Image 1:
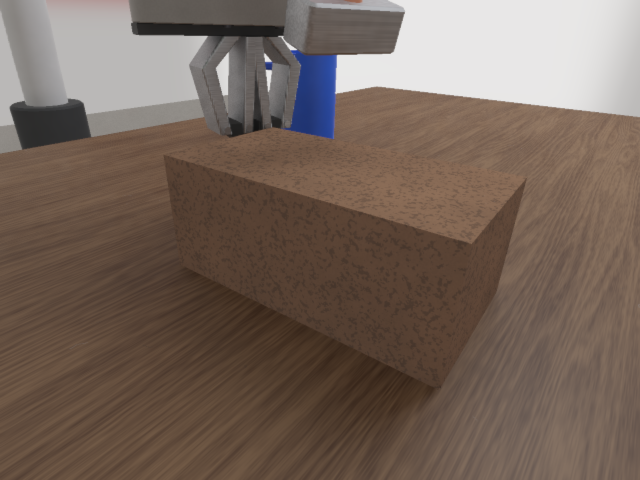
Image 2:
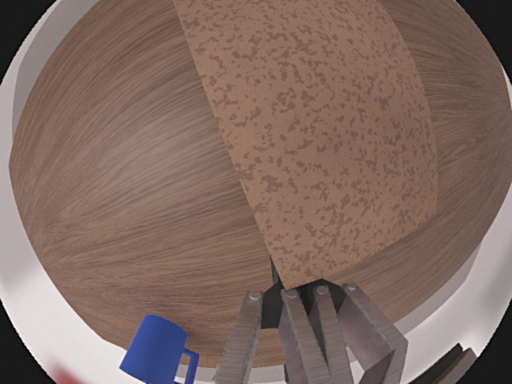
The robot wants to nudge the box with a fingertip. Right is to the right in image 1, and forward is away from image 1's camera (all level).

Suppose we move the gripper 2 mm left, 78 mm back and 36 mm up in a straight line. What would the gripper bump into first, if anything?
The box
